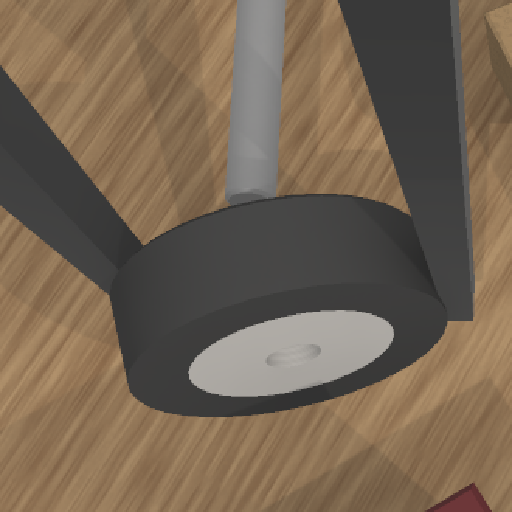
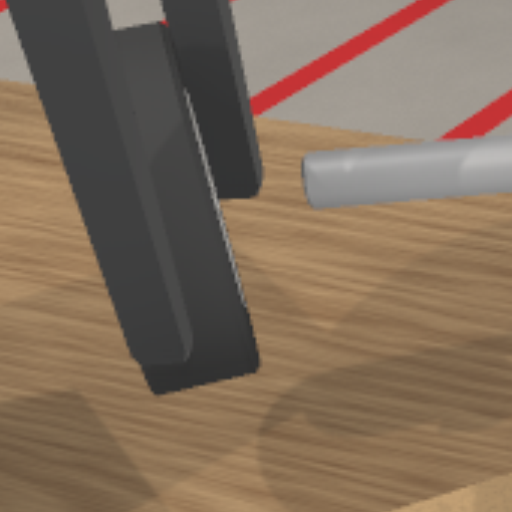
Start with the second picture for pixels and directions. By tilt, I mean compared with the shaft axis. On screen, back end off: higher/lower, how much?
Lower, 7.3°

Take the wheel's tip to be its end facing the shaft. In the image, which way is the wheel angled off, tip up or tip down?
Tip up

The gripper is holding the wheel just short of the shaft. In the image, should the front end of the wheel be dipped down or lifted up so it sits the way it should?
down

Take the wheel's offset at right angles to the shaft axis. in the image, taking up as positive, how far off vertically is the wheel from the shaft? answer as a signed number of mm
-1.3 mm

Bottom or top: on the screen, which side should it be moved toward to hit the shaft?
top

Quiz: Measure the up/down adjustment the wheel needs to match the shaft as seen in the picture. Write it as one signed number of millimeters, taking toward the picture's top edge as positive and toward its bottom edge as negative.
+1.3 mm

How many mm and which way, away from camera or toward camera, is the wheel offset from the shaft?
3.6 mm toward the camera.

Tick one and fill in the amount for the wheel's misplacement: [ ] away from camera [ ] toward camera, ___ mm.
Toward camera, 3.6 mm

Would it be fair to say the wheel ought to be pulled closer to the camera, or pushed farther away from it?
pushed

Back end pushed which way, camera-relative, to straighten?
Away from the camera.
